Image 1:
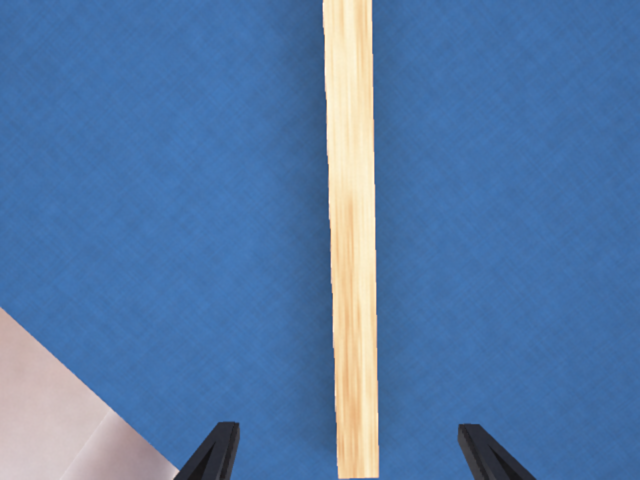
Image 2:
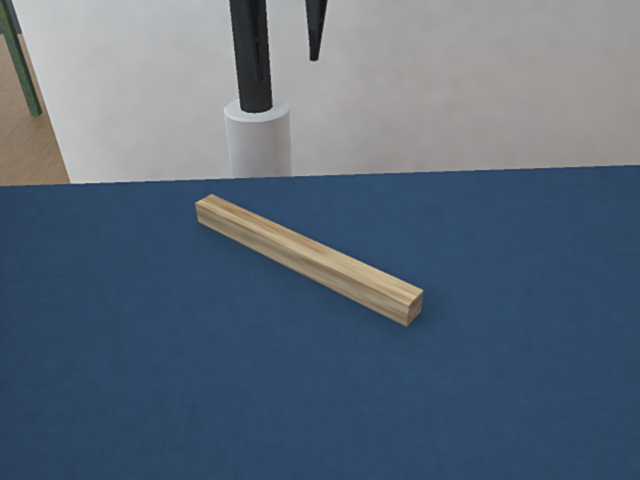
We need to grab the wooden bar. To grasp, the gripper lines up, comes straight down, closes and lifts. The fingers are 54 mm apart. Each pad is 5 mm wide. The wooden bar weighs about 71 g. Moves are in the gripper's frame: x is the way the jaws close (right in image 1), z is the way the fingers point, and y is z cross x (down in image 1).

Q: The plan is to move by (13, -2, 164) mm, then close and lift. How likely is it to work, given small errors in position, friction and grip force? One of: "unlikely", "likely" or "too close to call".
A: likely

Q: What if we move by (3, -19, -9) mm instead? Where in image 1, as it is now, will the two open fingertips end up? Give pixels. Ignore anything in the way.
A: (248, 375) and (487, 377)

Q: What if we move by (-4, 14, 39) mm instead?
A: (243, 406) and (412, 407)
